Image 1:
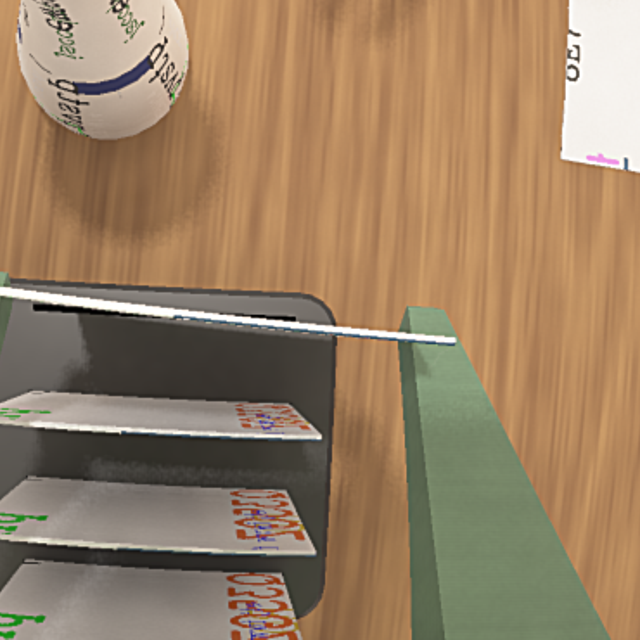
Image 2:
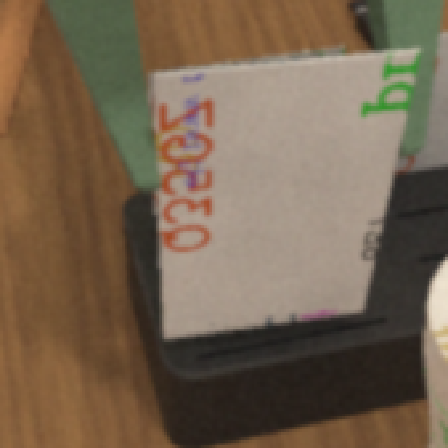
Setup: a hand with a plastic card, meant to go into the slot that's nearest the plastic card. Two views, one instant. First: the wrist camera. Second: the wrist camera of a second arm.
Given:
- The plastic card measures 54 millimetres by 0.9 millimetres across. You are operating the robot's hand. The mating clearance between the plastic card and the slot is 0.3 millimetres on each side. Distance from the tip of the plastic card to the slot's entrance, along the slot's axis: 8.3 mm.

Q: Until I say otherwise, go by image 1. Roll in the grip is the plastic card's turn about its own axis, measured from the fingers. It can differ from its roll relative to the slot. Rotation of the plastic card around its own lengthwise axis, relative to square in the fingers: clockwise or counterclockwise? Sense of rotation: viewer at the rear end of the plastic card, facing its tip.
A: clockwise
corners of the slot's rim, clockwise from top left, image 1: (36, 303), (292, 316), (292, 323), (36, 311)
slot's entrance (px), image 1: (163, 314)
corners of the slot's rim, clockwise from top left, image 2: (198, 355), (383, 317), (385, 322), (200, 359)
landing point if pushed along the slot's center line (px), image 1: (205, 319)
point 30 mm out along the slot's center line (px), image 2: (303, 267)

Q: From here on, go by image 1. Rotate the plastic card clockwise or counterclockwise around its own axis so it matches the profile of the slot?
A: counterclockwise

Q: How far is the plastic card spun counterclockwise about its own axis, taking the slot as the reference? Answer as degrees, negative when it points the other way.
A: -3.9

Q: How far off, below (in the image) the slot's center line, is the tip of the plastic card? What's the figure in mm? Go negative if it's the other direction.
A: 1.1

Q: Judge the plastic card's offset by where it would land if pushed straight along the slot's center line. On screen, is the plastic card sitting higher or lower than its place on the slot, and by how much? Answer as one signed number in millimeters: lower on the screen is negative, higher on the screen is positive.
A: -1.1 mm
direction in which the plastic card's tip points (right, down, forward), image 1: [-0.02, 0.16, 0.99]
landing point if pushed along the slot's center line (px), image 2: (263, 342)
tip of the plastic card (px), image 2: (265, 324)
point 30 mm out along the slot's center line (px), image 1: (155, 313)
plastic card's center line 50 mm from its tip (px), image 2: (277, 190)
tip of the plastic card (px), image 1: (205, 319)
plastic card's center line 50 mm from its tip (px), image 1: (205, 318)
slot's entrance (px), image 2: (294, 338)
